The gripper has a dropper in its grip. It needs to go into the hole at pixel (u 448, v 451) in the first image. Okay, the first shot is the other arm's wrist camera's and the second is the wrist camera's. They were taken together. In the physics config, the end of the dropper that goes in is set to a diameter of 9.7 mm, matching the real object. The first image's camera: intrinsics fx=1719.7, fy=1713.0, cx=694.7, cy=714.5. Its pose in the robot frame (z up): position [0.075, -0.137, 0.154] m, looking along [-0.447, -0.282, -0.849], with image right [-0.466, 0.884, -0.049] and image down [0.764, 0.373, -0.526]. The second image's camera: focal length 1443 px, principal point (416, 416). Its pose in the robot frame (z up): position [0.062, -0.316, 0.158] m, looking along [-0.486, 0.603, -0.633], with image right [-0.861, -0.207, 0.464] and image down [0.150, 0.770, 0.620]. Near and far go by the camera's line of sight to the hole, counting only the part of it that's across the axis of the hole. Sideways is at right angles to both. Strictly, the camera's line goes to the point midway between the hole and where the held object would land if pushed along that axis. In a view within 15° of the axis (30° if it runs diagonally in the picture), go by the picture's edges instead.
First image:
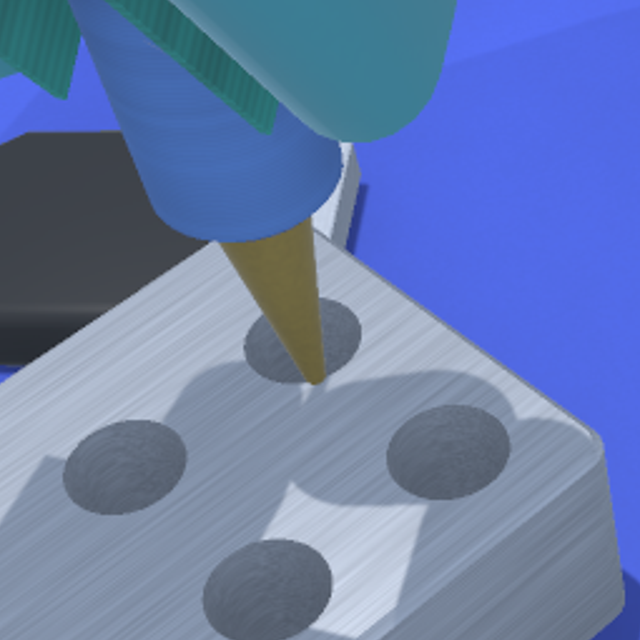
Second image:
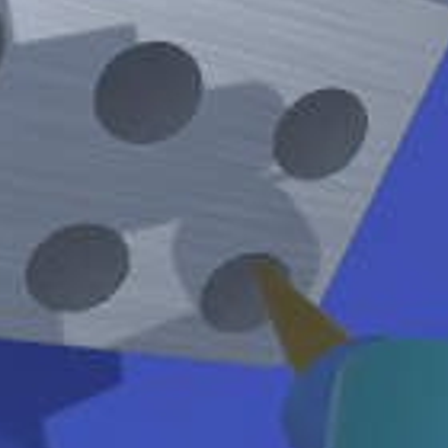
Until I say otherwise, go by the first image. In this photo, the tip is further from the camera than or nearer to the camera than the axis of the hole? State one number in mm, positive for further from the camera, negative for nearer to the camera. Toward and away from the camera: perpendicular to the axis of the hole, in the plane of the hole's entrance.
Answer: 4.8
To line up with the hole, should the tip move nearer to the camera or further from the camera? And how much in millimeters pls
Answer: nearer, 4.8 mm
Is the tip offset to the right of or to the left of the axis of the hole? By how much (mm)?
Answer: left, 10.0 mm
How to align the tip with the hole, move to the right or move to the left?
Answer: right
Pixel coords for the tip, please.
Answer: (315, 377)
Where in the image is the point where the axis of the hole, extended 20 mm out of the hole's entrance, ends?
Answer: (409, 302)
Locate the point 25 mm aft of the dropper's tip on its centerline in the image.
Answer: (242, 164)
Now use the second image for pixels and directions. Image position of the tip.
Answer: (260, 269)
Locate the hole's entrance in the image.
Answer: (246, 293)
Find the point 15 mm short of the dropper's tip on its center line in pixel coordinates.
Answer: (315, 346)
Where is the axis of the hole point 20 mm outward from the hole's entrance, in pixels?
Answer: (314, 392)
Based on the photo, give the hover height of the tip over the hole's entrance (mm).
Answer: 9.4 mm
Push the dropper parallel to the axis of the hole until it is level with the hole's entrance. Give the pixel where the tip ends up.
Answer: (228, 224)
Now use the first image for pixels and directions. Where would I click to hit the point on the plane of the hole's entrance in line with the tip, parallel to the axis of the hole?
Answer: (338, 443)
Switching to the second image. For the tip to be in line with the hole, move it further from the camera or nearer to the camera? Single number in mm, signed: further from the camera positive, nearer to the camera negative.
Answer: 10.7
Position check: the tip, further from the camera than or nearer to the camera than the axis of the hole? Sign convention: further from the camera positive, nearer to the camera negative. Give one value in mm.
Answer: -10.7
